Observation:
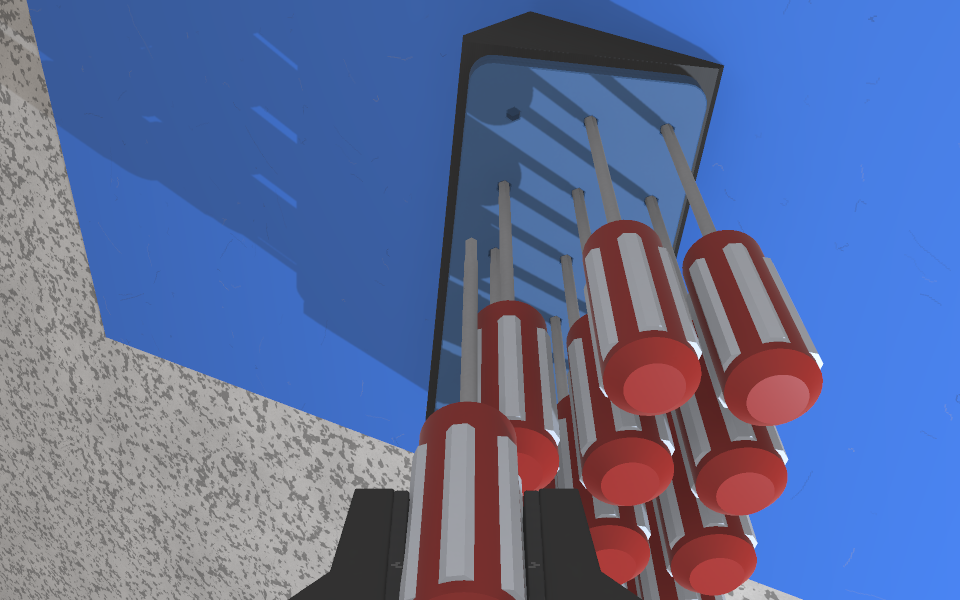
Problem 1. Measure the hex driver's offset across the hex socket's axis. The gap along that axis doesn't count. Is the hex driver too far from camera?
Yes
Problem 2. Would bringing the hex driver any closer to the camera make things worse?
No
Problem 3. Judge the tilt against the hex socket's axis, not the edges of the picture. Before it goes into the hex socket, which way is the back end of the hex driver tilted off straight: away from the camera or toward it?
The back end is tilted 3° toward the camera.
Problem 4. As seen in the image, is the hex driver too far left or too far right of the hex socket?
Too far left
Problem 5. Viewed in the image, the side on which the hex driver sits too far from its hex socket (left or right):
Left
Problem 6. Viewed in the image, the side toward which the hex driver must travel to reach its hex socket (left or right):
Right
